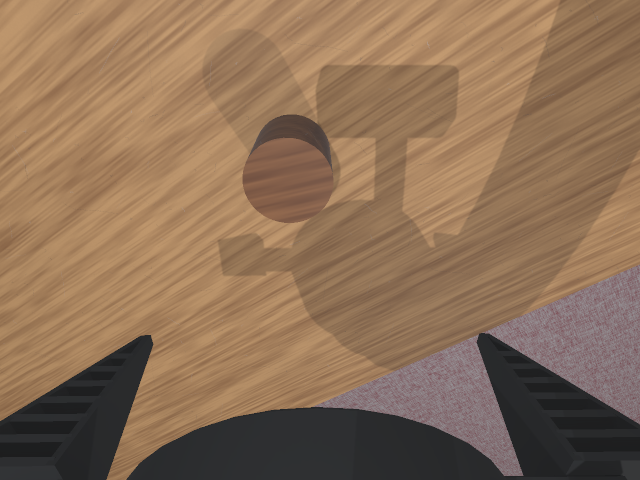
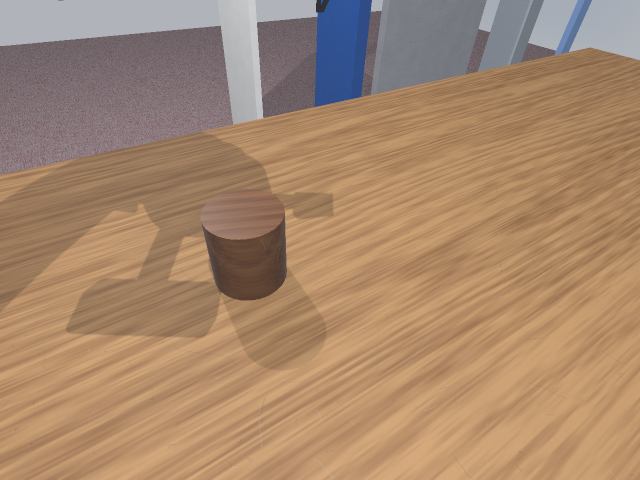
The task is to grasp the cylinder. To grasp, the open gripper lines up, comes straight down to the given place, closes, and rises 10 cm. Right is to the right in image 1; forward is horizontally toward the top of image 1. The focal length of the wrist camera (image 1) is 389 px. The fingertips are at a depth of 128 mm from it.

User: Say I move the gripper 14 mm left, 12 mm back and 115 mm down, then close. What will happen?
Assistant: A finger catches its edge, and pushes it aside.
